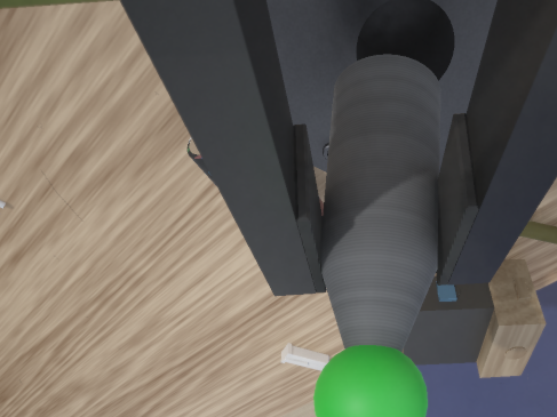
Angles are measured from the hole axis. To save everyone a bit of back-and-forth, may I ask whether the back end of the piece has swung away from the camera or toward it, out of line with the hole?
Away
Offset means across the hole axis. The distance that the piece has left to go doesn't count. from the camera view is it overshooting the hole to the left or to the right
to the left
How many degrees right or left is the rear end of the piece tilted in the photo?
11° left.
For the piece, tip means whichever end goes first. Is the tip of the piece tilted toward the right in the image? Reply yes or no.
yes
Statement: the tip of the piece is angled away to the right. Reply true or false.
true
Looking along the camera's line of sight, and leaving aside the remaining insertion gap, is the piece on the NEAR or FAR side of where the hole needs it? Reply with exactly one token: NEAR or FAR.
NEAR
